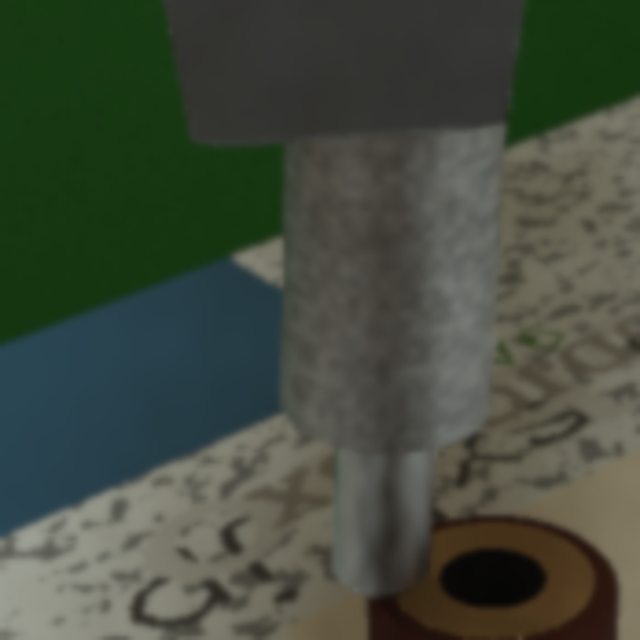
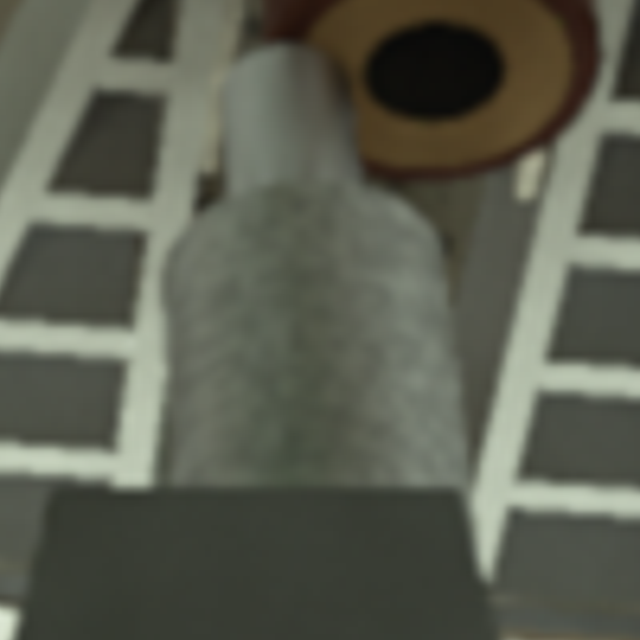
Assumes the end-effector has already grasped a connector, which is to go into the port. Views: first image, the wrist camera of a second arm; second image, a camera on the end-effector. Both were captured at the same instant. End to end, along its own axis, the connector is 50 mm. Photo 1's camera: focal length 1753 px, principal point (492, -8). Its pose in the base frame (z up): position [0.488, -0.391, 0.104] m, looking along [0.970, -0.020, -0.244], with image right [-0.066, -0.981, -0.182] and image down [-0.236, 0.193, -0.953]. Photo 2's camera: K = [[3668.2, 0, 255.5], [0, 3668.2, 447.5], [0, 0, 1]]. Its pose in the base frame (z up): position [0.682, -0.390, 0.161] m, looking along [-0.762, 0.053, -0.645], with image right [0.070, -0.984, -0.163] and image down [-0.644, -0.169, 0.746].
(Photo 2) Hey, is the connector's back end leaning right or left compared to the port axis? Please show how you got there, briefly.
Tip at (284, 77)
20 mm back along its center line: (318, 453)
If it were straight, that would be at (296, 447)
The difference has a component of 21.3 px right
At about 26.08 px/mm, that's 21.3 / 26.08 = 0.8 mm
Its back end leans asin(0.8 / 20) = 2° that way, so its tip points left
Answer: right
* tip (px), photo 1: (380, 577)
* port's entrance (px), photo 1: (492, 578)
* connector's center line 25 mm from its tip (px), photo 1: (394, 157)
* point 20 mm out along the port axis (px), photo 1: (492, 246)
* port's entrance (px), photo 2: (434, 71)
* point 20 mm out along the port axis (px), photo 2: (459, 439)
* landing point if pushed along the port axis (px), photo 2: (284, 70)
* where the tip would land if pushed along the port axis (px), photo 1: (381, 584)
